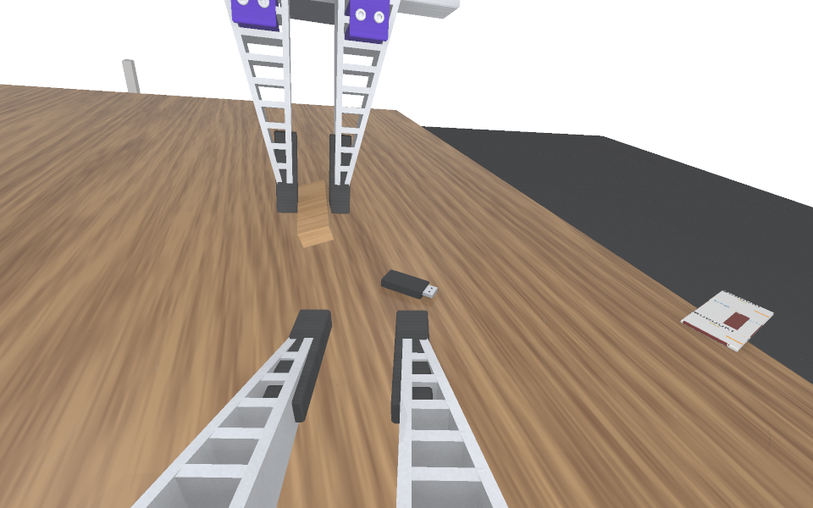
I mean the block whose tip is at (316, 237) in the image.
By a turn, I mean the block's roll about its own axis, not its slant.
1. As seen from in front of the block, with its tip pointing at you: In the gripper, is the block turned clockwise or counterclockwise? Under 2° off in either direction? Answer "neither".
counterclockwise

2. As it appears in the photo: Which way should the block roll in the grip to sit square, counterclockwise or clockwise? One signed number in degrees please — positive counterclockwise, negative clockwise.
-19
